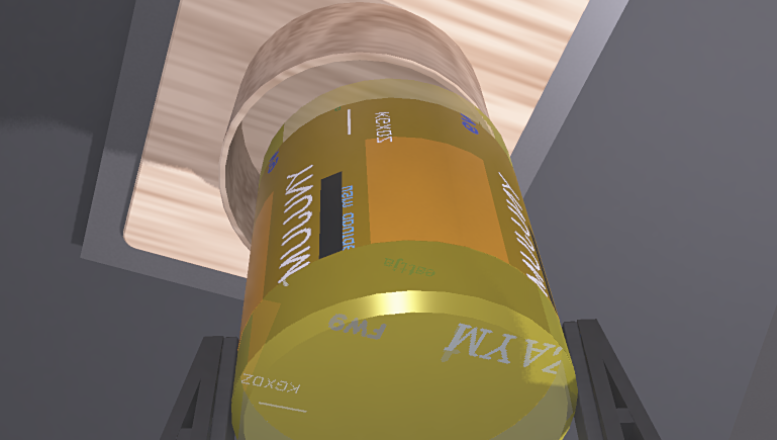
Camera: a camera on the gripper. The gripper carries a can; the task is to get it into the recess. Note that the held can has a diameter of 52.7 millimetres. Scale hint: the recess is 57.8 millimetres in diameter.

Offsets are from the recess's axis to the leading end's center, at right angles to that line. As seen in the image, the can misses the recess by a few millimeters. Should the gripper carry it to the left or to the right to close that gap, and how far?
To the left, 5.4 mm
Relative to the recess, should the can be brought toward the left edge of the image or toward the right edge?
It should be brought toward the left edge.
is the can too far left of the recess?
no
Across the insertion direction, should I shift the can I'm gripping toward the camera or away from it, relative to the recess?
I should shift it away from the camera.
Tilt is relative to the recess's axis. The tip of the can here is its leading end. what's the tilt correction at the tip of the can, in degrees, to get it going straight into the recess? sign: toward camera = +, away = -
-5.3°
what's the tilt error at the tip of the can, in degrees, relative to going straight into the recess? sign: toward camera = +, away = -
+5.3°
